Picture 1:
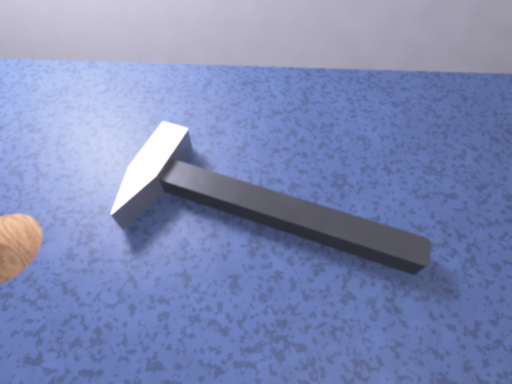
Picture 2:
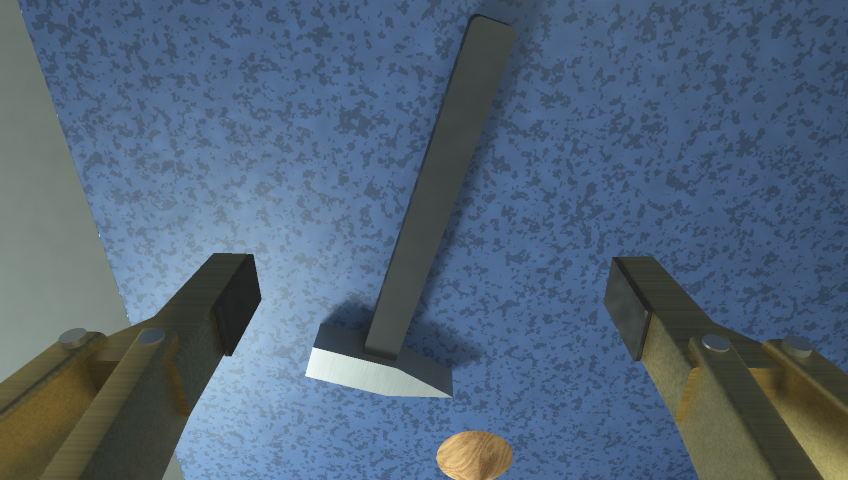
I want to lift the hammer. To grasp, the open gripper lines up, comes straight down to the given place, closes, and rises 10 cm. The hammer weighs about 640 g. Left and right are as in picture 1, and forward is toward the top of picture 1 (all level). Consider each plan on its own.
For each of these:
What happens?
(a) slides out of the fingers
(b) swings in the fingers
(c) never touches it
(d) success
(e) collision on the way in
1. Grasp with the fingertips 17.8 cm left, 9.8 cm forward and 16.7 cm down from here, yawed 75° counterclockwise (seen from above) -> c
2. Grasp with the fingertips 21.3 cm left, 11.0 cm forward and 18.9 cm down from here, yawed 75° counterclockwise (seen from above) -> e
